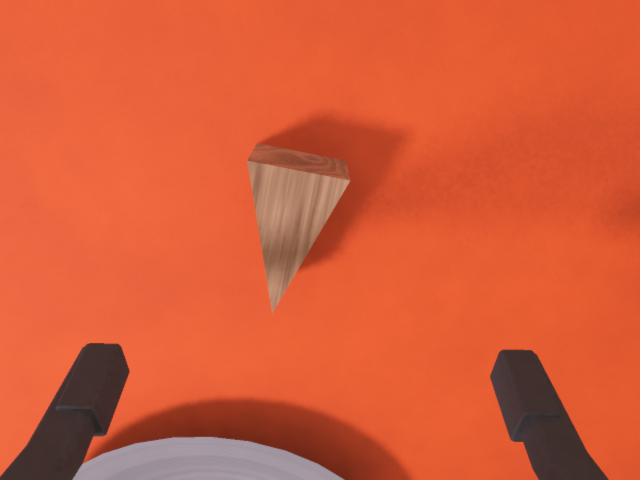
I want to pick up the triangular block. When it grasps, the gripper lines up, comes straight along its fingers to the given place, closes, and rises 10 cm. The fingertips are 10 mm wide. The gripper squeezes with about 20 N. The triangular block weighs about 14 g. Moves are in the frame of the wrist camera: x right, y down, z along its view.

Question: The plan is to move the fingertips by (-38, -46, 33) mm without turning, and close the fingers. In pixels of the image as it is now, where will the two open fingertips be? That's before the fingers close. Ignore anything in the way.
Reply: (55, 204) and (353, 210)

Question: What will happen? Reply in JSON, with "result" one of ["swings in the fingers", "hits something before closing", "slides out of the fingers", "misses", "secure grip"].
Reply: {"result": "secure grip"}

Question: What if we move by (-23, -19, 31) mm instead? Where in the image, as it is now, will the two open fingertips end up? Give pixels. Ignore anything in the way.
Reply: (94, 280) and (396, 285)
